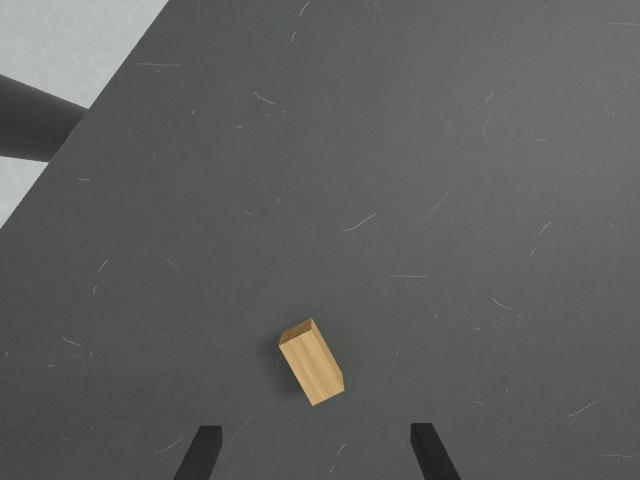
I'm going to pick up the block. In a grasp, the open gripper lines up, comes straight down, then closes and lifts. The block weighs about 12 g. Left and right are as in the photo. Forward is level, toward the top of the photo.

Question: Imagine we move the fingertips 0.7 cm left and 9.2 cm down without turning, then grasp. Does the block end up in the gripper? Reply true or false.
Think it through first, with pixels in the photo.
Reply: Open fingertips: (251, 331) and (357, 331)
Their height above the table: 1.4 cm
Way in: clear.
The fingers overlap it by 0.6 cm from their tips.
They meet a corner or a slope.
That's too steep for friction to hold.
Answer: false

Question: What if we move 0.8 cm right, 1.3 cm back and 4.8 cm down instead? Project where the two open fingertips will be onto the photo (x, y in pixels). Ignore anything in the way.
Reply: (265, 390) and (398, 389)

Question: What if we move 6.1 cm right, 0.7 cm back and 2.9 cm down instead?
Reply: (378, 401) and (526, 399)
